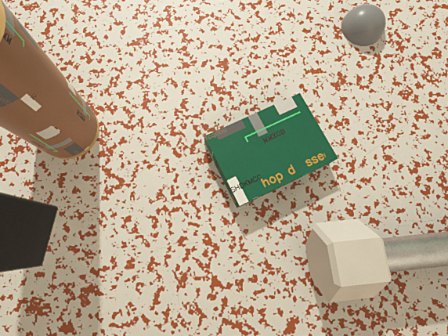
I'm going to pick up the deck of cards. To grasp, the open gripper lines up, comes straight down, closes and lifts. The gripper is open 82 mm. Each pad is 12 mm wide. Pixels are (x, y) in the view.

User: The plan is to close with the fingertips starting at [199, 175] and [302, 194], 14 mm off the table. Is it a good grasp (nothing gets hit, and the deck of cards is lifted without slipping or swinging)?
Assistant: No.
